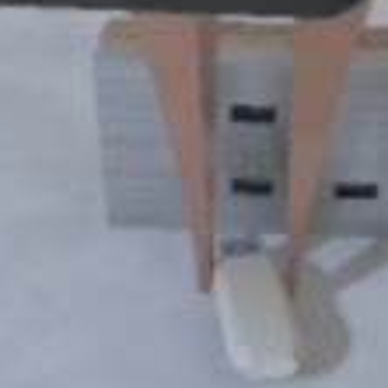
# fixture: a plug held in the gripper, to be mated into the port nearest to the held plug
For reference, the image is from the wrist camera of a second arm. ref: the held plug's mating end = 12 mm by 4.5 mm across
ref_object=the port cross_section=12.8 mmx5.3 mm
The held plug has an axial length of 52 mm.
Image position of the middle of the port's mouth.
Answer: (252, 187)

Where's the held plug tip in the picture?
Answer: (237, 243)

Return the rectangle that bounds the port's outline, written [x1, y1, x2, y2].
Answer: [230, 178, 274, 195]

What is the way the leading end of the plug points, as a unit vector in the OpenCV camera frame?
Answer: [-0.15, -0.60, 0.79]

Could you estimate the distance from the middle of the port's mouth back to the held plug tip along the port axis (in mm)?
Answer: 20.8

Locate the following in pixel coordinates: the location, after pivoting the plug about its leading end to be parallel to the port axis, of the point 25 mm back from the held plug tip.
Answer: (231, 298)

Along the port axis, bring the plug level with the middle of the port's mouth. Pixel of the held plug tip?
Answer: (241, 205)

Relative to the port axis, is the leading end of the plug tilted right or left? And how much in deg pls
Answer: 12° left

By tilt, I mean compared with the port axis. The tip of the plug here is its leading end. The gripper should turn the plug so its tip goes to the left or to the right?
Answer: So the tip goes to the right.

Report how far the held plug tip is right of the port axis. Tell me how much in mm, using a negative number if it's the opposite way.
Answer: -2.4

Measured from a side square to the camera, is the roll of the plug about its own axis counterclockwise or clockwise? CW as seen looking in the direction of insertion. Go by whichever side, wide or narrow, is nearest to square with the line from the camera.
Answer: clockwise

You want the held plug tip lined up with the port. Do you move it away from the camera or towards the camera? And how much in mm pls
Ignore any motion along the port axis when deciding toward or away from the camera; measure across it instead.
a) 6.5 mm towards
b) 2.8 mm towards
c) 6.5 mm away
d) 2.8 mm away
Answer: a
